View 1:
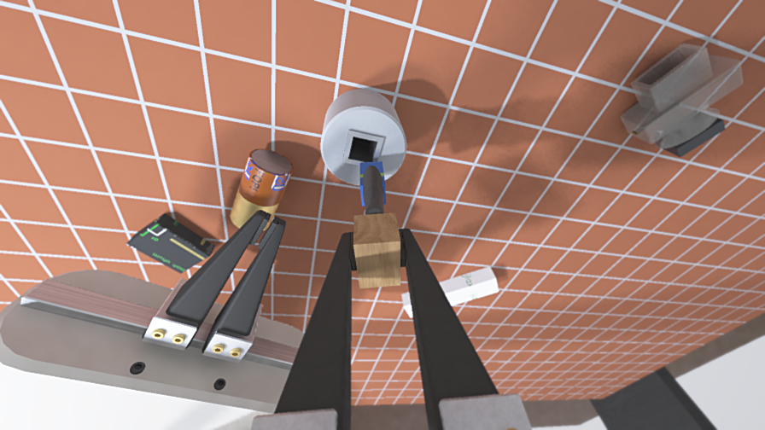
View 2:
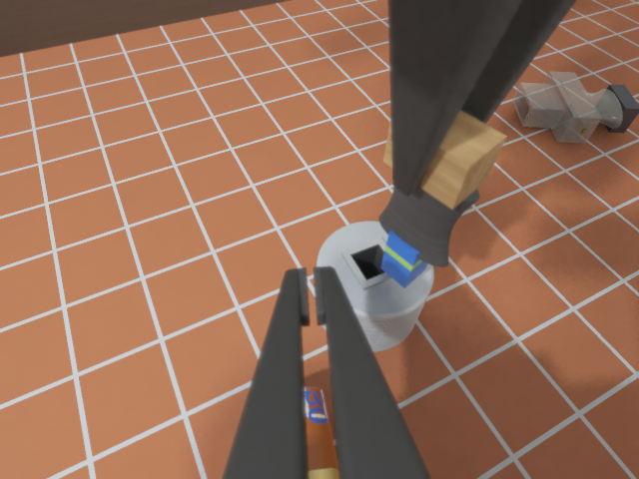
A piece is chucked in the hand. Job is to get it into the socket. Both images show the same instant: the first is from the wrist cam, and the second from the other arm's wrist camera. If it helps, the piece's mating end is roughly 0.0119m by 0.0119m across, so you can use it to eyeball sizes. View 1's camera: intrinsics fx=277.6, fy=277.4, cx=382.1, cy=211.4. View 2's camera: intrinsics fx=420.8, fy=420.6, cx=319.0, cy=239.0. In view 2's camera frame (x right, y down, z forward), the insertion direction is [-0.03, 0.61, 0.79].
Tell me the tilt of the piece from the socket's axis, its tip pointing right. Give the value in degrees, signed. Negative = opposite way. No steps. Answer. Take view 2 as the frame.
1
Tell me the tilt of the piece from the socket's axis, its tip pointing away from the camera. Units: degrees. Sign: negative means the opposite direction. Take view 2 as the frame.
1
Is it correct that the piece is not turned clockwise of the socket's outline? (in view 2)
Yes
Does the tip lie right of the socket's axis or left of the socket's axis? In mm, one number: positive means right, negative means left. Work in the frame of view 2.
11.8
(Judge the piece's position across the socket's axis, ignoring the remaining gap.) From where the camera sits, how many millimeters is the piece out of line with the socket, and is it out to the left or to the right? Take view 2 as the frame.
11.8 mm, to the right
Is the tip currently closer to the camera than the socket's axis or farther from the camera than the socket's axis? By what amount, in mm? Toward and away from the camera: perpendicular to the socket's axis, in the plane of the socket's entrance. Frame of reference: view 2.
2.0 mm closer
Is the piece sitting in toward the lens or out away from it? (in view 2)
in
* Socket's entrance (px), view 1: [362, 150]
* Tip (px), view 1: [371, 170]
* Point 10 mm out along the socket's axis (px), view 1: [363, 159]
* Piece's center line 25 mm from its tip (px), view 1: [373, 196]
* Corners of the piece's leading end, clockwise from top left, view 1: [361, 162], [380, 161], [381, 177], [363, 178]
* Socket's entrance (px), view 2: [372, 261]
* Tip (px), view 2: [402, 271]
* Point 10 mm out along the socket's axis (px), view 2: [376, 246]
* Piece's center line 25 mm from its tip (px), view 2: [414, 231]
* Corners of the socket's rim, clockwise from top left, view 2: [351, 255], [378, 244], [394, 267], [367, 279]
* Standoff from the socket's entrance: 2.0 mm
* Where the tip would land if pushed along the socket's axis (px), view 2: [401, 274]
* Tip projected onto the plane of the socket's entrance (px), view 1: [371, 168]
